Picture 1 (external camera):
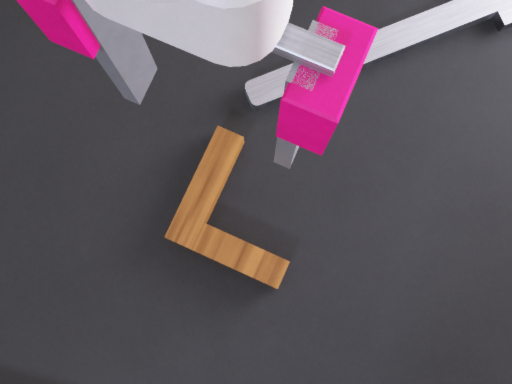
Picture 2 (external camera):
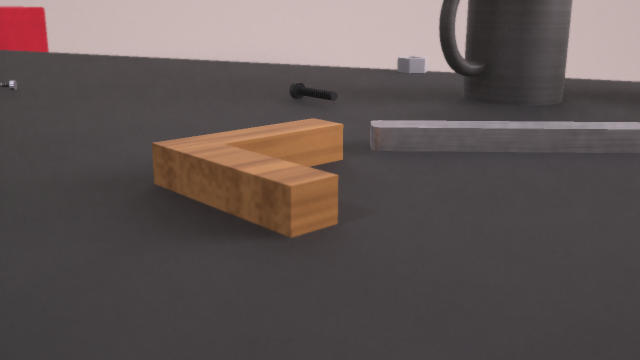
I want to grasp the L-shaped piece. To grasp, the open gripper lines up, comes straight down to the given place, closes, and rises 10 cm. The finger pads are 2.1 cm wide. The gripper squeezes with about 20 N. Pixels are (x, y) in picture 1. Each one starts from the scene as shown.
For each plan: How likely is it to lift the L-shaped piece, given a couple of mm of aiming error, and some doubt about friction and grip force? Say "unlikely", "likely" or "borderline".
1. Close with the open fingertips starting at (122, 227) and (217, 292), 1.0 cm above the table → unlikely
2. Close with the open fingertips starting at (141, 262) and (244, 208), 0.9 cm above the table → likely
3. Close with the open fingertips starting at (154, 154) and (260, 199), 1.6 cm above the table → borderline
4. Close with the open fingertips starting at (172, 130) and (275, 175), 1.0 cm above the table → likely
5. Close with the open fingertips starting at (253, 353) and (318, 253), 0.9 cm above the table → unlikely
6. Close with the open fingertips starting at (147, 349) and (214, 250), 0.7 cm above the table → unlikely
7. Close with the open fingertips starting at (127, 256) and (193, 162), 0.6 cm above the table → unlikely
